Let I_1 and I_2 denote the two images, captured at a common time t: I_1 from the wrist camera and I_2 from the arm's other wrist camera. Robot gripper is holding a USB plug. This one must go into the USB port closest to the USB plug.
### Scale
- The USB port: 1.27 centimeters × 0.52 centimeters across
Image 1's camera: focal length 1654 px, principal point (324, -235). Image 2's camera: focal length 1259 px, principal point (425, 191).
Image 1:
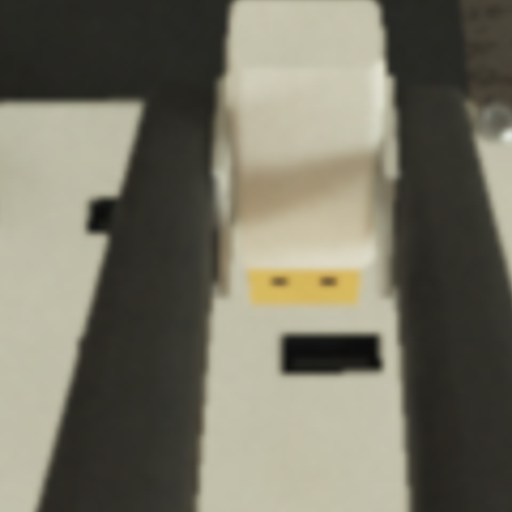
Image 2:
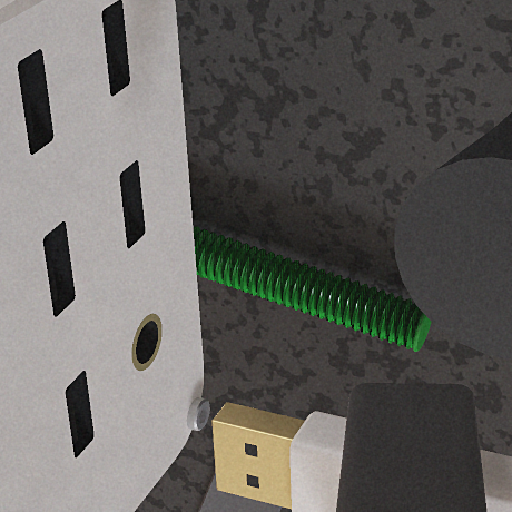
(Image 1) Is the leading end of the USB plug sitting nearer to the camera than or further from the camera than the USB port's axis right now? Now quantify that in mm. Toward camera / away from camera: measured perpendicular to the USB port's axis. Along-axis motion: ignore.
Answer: 2.9 mm nearer

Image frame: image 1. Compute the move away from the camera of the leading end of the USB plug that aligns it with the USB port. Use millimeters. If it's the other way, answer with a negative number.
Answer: 2.9

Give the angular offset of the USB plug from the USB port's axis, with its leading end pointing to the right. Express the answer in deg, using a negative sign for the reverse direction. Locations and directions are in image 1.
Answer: 0.5

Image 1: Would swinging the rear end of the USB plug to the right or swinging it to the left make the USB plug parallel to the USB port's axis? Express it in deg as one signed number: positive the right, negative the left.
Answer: 0.5
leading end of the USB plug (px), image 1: (304, 286)
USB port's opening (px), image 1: (330, 353)
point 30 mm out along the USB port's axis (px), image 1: (336, 238)
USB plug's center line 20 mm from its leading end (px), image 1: (304, 197)
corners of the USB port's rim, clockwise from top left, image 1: (278, 333), (381, 331), (383, 373), (278, 375)
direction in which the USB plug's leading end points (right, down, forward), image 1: [-0.01, 0.68, 0.73]
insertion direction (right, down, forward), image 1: [-0.02, 0.68, 0.73]
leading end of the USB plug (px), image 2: (221, 445)
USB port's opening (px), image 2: (80, 414)
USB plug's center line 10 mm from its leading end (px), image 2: (288, 462)
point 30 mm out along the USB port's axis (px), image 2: (269, 463)
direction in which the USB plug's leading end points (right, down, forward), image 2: [-0.95, -0.17, 0.28]
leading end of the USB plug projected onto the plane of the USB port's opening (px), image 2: (66, 405)
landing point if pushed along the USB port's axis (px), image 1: (302, 375)
